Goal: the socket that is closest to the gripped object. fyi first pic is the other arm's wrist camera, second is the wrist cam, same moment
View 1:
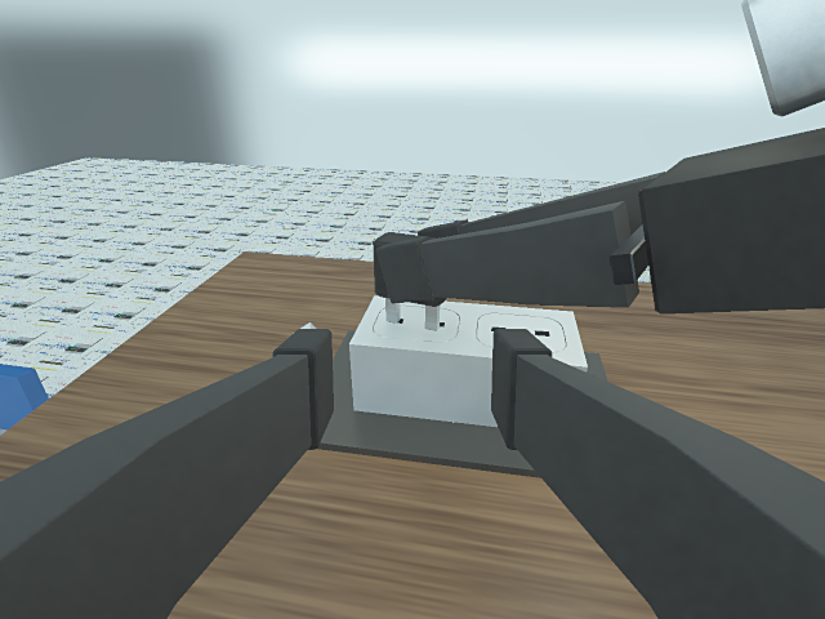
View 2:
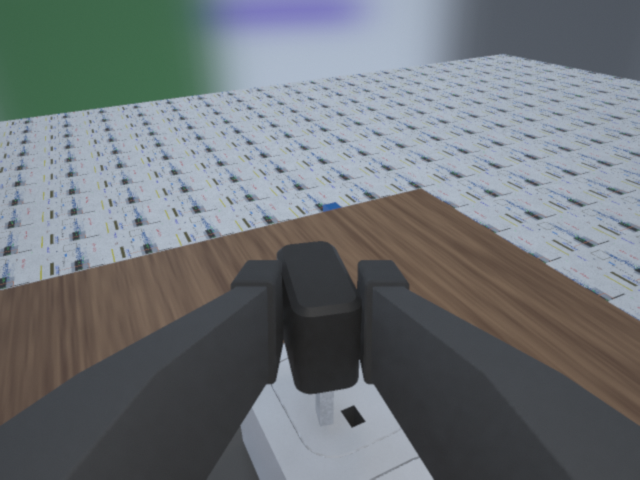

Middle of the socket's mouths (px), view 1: x=417, y=322
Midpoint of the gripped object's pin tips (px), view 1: x=412, y=324
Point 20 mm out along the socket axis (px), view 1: x=417, y=288
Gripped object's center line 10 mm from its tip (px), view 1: x=412, y=307
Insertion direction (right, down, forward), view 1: [0.00, 0.88, 0.48]
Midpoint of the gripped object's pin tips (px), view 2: x=316, y=391
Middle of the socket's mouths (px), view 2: x=336, y=392
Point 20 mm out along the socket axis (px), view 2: x=335, y=345
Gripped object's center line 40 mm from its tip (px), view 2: x=316, y=287
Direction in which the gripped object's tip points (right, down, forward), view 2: [0.00, 0.88, 0.48]
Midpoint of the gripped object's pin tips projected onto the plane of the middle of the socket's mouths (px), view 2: x=316, y=396
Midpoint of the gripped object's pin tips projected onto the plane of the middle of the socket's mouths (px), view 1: x=412, y=328
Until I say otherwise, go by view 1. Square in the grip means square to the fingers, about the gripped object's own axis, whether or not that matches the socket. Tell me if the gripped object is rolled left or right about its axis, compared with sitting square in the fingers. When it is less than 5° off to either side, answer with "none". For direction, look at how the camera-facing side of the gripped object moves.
Right
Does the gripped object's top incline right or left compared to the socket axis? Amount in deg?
0°
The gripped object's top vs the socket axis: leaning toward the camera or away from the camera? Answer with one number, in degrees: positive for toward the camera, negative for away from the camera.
-2
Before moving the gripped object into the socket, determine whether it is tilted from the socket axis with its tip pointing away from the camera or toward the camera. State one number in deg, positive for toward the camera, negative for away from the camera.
2
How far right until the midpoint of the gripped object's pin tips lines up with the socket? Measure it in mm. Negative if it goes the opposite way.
2
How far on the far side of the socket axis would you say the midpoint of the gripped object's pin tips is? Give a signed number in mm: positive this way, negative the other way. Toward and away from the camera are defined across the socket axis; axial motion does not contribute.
-6
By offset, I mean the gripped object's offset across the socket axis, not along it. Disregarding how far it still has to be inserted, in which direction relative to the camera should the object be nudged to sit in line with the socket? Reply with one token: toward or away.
away
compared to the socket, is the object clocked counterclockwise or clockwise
clockwise
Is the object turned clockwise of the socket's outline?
Yes.
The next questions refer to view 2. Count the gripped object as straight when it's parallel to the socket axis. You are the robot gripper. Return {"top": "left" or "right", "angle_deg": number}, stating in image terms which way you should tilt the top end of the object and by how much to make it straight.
{"top": "left", "angle_deg": 2}
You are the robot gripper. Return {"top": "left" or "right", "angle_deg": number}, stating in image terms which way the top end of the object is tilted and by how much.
{"top": "right", "angle_deg": 2}
